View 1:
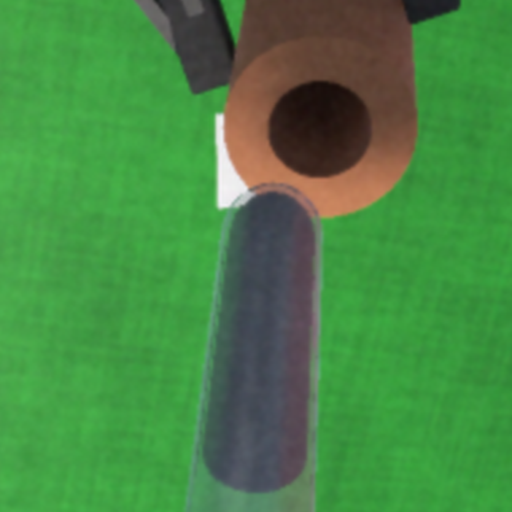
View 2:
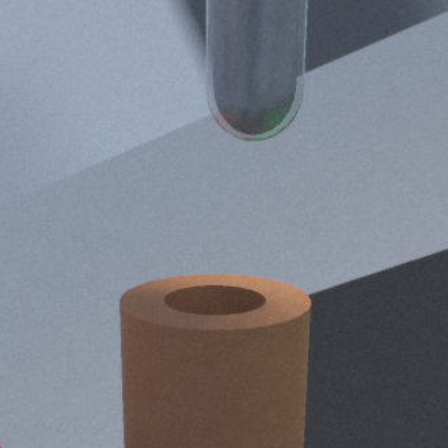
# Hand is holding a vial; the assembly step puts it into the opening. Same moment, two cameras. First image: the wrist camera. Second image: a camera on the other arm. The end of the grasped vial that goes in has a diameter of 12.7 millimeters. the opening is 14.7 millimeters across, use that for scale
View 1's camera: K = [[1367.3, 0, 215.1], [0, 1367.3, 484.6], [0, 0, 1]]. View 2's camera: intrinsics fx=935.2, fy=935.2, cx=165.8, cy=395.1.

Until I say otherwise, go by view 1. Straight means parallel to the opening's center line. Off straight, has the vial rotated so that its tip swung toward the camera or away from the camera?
Toward the camera
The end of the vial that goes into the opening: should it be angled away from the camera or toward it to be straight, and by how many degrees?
Away from the camera, 2°
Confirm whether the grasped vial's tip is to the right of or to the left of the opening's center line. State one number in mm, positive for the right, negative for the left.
-5.2
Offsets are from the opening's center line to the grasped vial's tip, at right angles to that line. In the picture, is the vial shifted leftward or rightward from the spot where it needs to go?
It's shifted leftward.
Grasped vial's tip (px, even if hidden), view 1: x=274, y=208
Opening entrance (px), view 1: x=319, y=130
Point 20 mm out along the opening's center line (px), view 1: x=315, y=199
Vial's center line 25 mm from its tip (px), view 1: x=265, y=322
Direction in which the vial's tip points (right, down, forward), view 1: [0.07, -0.67, 0.74]
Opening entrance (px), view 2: x=214, y=299
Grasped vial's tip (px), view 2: x=253, y=140
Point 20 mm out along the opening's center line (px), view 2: x=215, y=156
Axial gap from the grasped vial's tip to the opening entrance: 22.4 mm
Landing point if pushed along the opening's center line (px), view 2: x=249, y=302
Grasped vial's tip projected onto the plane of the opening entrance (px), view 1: x=282, y=130
